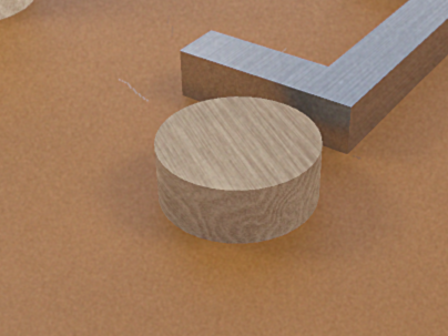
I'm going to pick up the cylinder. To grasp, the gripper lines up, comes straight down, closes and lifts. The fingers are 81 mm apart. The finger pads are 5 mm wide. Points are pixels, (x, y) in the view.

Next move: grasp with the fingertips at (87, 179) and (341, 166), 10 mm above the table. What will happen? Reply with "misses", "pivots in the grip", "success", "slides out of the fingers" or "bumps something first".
success
